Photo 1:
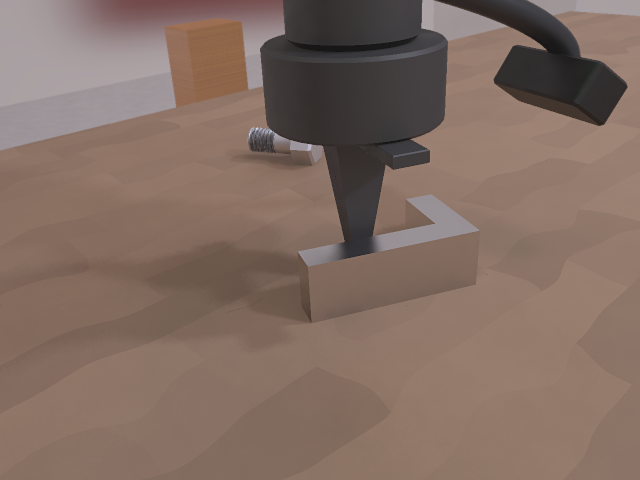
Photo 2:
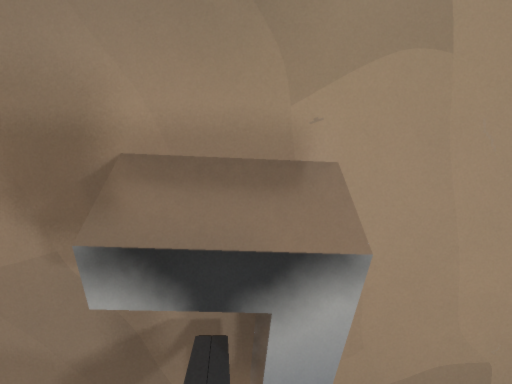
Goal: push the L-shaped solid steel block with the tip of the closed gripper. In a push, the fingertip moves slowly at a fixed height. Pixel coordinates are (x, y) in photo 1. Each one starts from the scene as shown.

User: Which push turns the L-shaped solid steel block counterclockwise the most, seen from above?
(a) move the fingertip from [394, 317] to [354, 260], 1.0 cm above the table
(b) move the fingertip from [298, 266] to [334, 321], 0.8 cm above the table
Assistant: (b)

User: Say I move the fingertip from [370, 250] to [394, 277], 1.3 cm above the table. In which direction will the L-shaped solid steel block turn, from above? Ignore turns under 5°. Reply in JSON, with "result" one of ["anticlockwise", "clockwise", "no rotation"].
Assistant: {"result": "anticlockwise"}

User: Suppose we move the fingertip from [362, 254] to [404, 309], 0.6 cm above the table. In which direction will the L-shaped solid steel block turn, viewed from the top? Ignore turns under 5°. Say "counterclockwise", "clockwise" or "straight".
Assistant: counterclockwise
